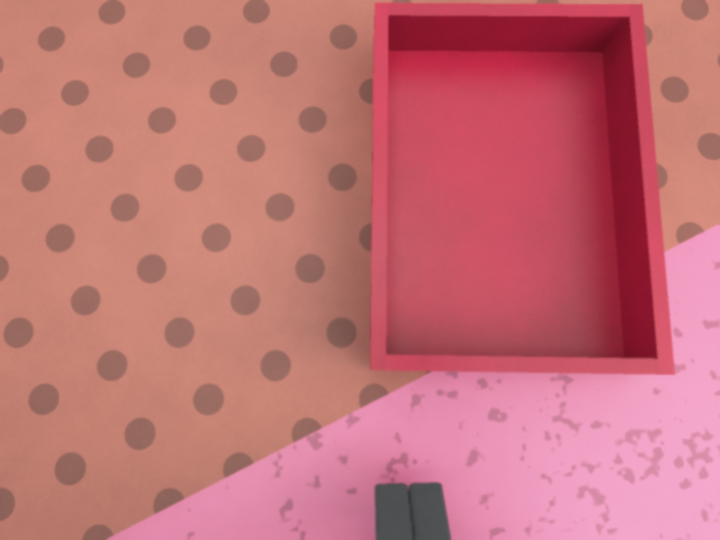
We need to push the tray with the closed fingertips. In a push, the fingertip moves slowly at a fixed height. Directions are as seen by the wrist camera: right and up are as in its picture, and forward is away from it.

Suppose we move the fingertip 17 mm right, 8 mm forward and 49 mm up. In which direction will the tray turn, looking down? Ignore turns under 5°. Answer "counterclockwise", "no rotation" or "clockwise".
no rotation
